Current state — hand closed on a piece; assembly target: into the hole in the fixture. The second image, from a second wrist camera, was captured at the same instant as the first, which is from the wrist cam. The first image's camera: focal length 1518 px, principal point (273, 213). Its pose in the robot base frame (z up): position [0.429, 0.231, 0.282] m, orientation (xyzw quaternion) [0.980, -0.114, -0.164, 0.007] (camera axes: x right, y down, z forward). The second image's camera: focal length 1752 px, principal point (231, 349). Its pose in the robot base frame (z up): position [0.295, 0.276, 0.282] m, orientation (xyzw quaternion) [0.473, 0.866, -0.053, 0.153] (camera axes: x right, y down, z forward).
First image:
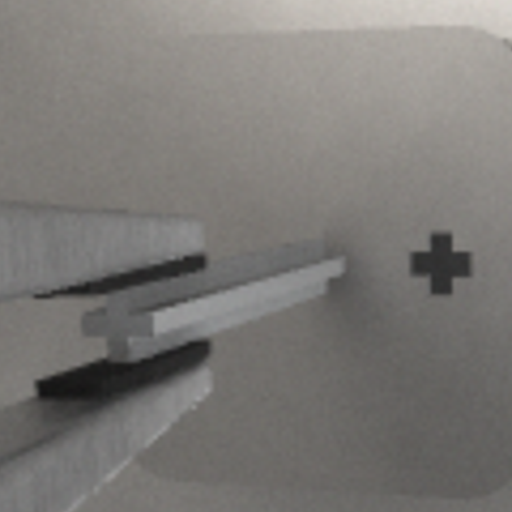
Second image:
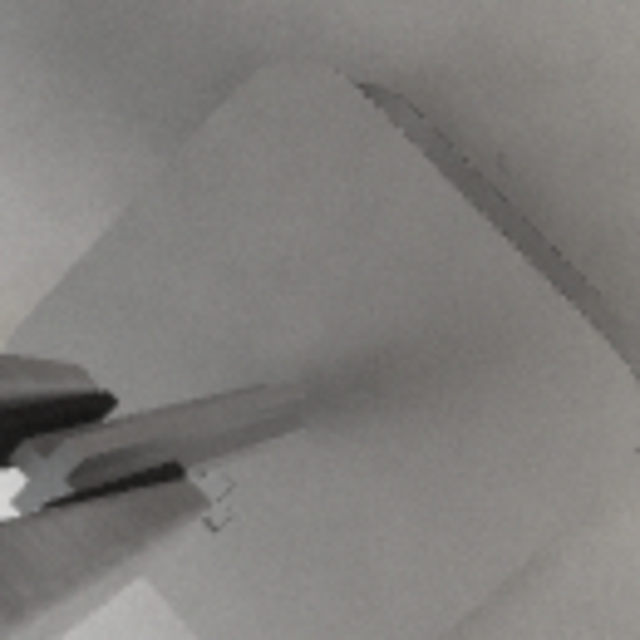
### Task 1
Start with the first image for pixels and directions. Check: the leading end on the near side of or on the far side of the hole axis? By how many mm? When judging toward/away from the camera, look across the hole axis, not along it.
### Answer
far side, 18.4 mm
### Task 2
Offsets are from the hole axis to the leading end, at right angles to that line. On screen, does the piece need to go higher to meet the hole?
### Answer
No
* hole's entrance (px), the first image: (439, 264)
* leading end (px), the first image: (317, 265)
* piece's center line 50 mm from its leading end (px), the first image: (208, 297)
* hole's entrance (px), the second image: (200, 498)
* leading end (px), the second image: (278, 411)
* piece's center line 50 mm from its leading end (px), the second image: (152, 449)
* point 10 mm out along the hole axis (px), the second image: (176, 507)
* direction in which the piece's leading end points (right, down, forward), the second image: [0.32, -0.05, 0.95]
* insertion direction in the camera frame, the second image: [0.32, -0.05, 0.95]
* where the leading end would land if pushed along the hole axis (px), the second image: (288, 408)
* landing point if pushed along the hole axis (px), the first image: (326, 263)
